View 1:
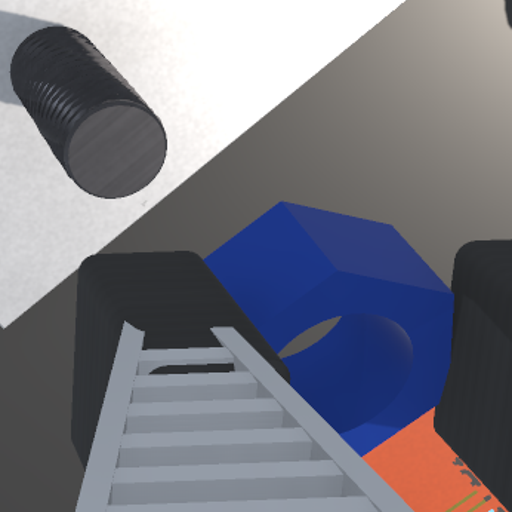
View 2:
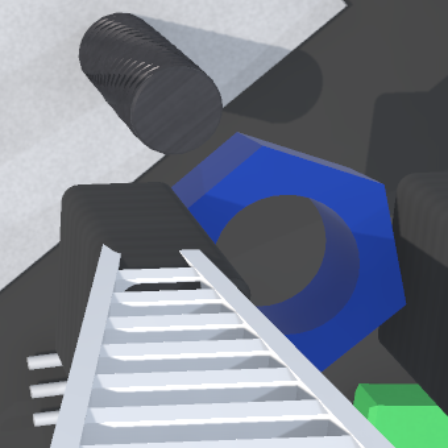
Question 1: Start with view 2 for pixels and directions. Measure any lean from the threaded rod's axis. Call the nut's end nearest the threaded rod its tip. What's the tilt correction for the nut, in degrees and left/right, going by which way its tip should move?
6.1° left

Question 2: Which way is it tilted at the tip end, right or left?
right

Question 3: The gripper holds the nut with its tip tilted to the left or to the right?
The tip is tilted to the right.

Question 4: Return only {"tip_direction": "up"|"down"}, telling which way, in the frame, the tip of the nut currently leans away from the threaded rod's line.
{"tip_direction": "down"}

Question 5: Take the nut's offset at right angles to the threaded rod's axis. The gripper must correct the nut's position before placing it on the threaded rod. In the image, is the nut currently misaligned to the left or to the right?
To the left

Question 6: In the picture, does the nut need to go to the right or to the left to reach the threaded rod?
It needs to go to the right.

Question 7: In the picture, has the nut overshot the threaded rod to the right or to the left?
It has overshot to the left.

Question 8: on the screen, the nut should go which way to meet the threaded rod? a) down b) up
b

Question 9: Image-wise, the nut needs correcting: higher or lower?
Higher
